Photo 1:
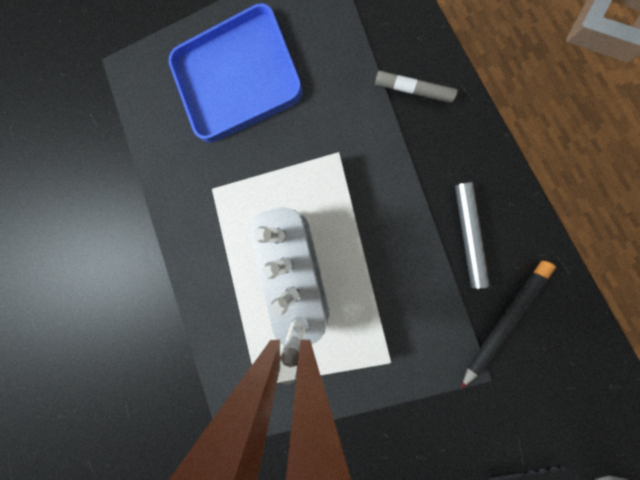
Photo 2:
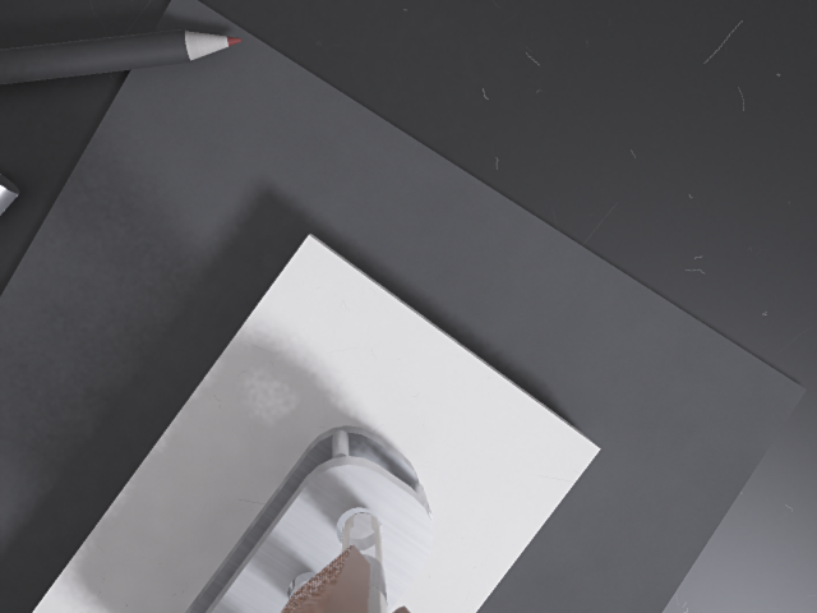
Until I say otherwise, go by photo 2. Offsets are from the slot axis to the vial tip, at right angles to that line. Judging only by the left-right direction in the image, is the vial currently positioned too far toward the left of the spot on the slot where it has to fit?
No
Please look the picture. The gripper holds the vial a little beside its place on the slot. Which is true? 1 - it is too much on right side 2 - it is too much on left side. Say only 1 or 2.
1
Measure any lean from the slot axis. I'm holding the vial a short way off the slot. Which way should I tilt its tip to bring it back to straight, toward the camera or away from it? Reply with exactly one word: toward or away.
toward
